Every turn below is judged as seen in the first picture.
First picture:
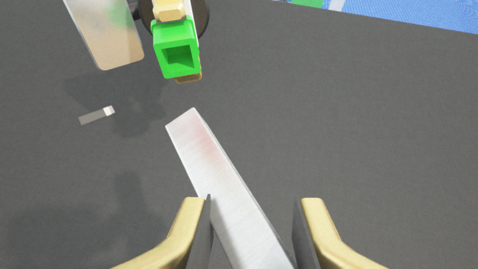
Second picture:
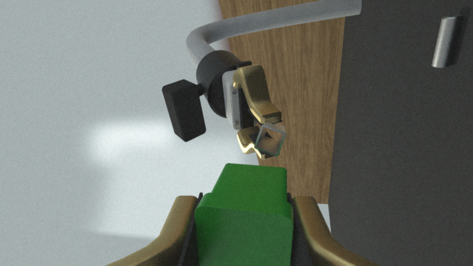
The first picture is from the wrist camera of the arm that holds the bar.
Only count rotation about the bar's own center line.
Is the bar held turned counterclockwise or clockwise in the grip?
Counterclockwise
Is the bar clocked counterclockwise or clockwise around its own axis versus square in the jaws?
Counterclockwise
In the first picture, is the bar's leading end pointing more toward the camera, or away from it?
Away
